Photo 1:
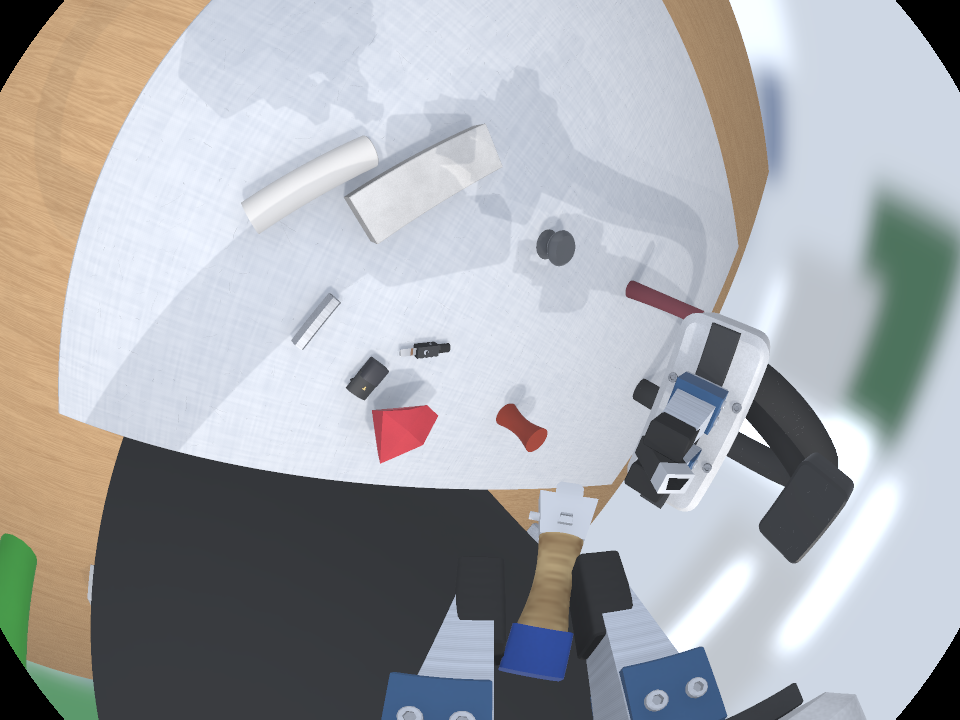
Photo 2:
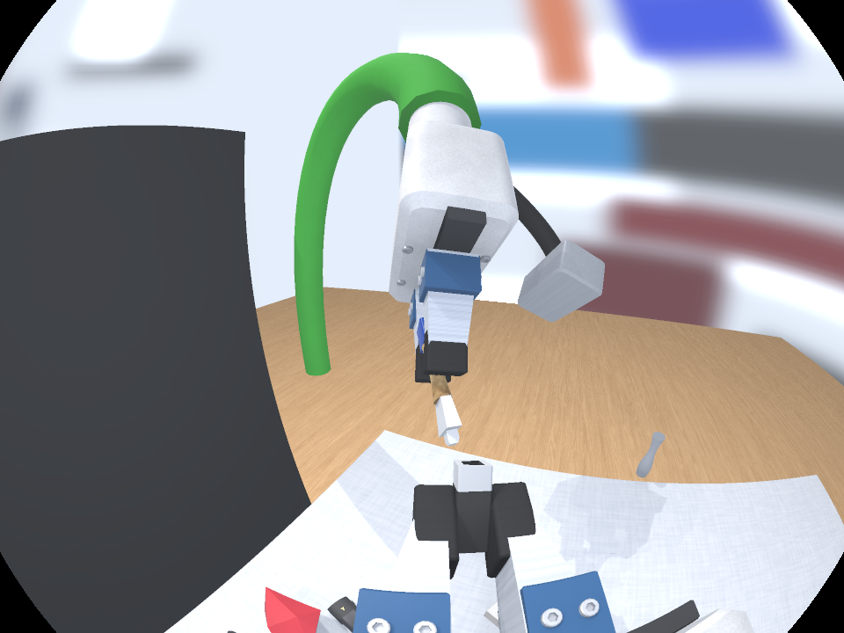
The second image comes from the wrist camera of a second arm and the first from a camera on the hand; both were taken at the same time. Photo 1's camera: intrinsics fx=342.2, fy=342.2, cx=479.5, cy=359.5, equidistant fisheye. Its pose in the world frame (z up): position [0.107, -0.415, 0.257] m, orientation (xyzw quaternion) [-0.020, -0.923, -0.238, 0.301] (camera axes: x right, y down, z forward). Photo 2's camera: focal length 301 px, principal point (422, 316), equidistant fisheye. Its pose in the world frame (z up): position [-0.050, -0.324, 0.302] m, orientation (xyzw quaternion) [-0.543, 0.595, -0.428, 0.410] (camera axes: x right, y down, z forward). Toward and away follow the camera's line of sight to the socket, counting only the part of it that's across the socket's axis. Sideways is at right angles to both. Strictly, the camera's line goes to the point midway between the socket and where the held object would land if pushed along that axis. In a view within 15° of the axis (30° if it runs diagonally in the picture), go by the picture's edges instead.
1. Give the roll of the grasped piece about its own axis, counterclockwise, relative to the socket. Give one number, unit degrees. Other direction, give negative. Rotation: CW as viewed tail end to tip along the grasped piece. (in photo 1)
9
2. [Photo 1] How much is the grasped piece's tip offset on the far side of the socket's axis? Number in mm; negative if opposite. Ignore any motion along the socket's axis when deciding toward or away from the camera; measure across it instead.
-25.3
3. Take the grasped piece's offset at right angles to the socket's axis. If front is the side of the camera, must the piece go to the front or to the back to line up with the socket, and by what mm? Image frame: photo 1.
To the back, 25.3 mm.
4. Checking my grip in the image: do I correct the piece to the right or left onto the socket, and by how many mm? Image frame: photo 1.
Right, 31.2 mm
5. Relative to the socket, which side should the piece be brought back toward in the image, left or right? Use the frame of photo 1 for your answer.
Right
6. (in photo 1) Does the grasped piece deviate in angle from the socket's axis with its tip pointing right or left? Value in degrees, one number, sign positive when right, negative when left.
19
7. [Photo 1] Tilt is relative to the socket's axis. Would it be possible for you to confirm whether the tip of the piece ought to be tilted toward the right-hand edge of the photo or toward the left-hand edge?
It ought to be tilted toward the left-hand edge.
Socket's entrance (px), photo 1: (676, 484)
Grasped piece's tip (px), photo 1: (570, 486)
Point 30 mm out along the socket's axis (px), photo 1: (714, 548)
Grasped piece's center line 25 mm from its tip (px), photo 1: (557, 558)
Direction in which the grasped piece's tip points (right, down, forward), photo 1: [0.29, -0.50, 0.81]
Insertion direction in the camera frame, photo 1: [0.03, -0.36, 0.93]
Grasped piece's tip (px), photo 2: (452, 444)
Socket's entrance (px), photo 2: (472, 462)
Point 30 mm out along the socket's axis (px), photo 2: (473, 353)
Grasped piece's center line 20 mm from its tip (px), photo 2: (442, 398)
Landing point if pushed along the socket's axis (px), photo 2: (452, 448)
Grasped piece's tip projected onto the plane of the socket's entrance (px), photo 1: (569, 482)
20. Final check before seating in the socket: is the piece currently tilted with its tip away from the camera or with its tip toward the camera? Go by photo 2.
It is tilted with its tip 12° toward the camera.
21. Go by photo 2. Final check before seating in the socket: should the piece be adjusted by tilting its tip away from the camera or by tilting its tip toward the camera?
It should be adjusted by tilting its tip 12° away from the camera.
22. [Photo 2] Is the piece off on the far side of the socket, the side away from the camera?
Yes
